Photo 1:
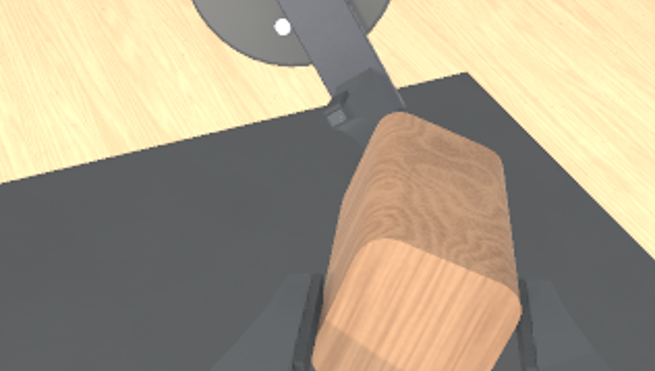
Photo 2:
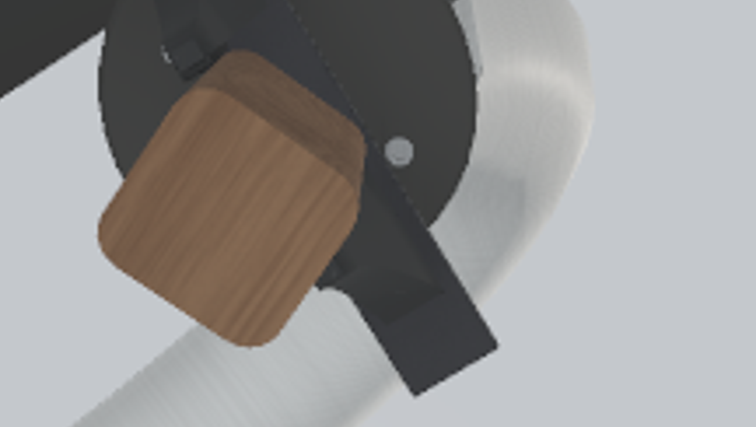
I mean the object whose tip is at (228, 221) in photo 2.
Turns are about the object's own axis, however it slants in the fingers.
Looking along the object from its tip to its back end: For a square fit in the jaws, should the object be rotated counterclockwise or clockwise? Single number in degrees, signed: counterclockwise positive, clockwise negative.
-23.5

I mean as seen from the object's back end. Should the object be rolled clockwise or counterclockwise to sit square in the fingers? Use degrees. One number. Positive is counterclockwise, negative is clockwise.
+23.5
